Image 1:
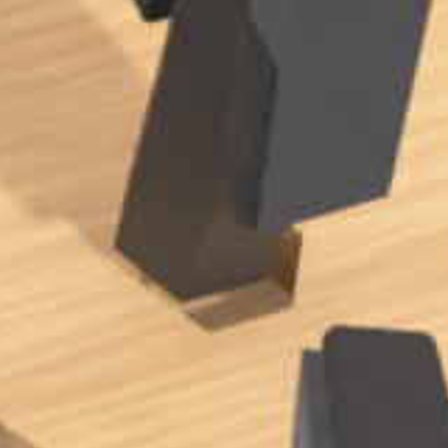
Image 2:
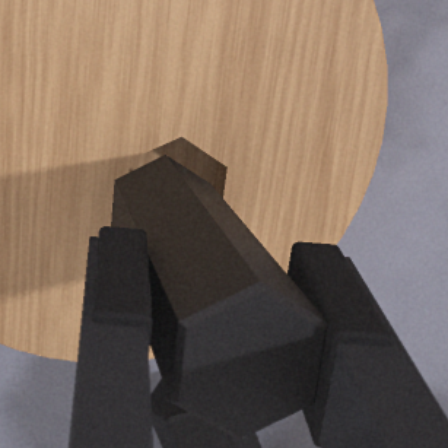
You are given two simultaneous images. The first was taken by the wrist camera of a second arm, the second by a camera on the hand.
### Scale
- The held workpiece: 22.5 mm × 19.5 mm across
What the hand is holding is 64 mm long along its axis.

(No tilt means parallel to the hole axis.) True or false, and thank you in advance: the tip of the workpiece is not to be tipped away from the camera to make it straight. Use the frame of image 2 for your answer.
True
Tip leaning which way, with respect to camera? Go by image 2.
Away from the camera.
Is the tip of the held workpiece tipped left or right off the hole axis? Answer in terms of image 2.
Left
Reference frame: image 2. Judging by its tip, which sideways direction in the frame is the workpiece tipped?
Left
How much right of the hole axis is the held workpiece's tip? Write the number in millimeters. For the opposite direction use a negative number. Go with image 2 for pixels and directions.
-3.8
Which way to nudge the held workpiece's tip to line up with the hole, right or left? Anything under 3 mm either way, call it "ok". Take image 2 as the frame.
Right
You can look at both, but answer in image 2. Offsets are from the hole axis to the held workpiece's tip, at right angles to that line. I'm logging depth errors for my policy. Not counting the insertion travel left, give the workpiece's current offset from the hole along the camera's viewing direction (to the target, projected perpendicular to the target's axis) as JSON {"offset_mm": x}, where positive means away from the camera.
{"offset_mm": 2.0}
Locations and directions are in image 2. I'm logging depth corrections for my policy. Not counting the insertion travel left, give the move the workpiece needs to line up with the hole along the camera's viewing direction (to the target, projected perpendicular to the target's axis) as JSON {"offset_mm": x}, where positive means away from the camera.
{"offset_mm": -2.0}
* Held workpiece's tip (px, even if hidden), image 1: [194, 230]
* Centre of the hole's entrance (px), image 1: [222, 258]
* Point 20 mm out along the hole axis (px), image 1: [232, 167]
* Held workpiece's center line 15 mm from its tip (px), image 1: [214, 172]
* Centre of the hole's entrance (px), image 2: [175, 189]
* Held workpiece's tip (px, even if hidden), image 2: [159, 207]
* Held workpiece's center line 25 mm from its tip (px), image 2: [185, 252]
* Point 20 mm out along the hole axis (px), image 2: [182, 228]
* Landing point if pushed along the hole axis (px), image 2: [158, 201]
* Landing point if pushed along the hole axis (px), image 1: [193, 244]
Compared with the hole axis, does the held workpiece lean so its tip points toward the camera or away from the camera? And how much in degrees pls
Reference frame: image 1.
5.2° away
